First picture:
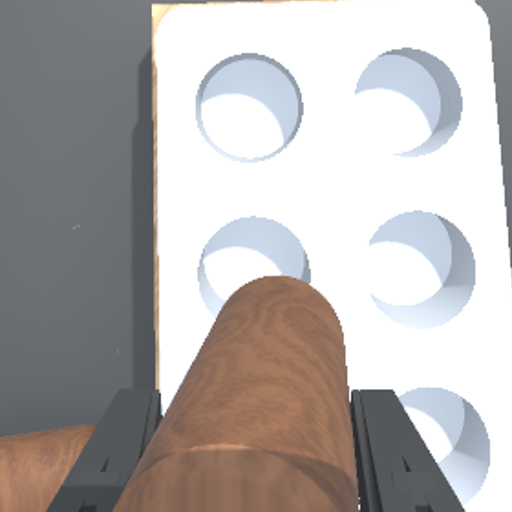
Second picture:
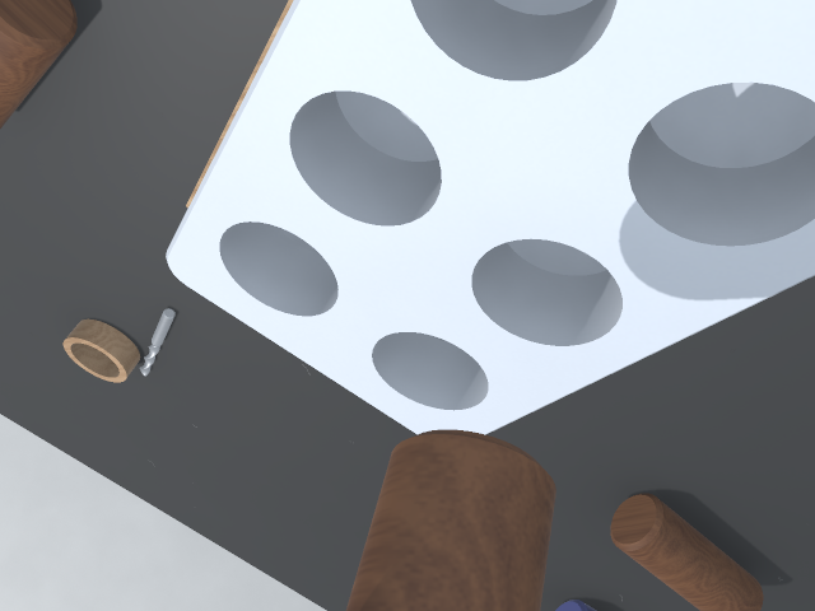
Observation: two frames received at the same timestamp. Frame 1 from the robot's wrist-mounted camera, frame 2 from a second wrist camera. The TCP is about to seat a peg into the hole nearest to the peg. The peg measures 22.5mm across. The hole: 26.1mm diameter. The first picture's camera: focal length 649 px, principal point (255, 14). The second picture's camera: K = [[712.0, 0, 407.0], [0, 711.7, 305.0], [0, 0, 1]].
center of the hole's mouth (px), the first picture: (254, 274)
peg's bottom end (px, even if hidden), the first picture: (278, 341)
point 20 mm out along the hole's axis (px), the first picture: (253, 299)
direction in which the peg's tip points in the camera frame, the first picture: [0.10, 0.15, 0.98]
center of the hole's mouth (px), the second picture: (544, 296)
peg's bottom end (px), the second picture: (474, 465)
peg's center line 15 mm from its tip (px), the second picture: (450, 575)
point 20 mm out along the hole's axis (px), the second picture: (517, 387)
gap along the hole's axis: 3.73 cm
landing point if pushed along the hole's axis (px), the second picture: (534, 275)
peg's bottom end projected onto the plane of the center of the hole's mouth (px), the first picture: (273, 285)
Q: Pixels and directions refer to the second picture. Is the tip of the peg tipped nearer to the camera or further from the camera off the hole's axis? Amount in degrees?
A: nearer, 3.1°
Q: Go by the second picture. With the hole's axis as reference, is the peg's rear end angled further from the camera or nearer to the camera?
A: further
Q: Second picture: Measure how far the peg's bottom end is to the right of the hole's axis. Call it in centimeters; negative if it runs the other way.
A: -0.26
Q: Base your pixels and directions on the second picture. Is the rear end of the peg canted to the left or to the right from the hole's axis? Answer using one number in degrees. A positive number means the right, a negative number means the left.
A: 5.1
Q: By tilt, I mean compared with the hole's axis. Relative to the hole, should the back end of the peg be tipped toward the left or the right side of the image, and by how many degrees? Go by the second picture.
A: Toward the left side, 5.1 degrees
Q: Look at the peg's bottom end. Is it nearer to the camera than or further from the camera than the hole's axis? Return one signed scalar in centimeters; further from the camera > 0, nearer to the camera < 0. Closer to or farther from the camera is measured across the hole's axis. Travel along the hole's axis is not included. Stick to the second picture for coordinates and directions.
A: -0.42
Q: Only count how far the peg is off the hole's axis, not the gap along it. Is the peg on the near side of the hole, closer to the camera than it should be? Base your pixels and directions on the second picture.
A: Yes
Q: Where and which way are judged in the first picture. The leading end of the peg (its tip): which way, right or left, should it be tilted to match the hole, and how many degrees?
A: Left, 6.0°
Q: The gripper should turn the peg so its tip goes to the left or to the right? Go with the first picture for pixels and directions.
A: So the tip goes to the left.
